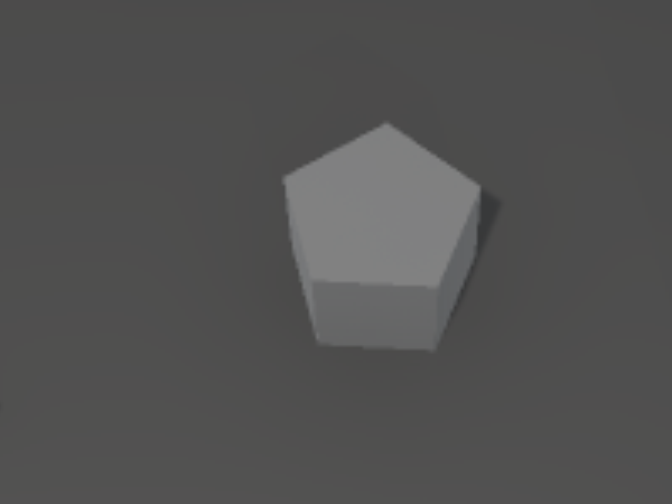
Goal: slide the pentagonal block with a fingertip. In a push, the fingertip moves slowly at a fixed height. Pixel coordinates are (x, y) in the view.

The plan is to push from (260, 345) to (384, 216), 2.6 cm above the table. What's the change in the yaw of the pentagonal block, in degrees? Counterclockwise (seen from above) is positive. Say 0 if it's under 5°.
0
